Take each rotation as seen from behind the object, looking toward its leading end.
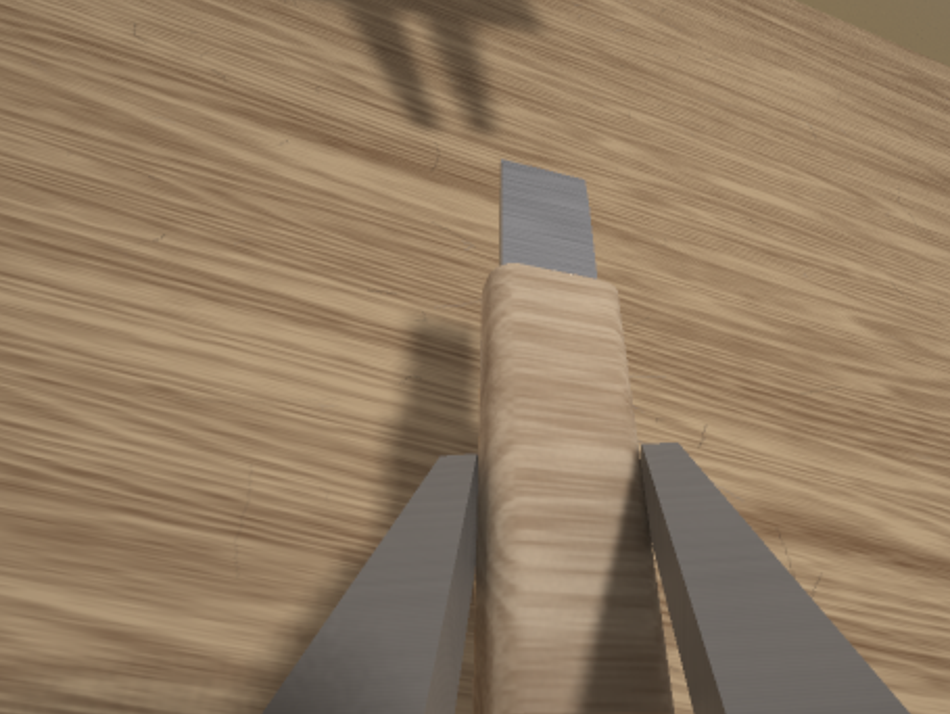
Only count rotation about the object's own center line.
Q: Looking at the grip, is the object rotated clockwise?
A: Yes
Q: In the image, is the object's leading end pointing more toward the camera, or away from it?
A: Away
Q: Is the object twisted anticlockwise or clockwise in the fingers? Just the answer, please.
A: Clockwise
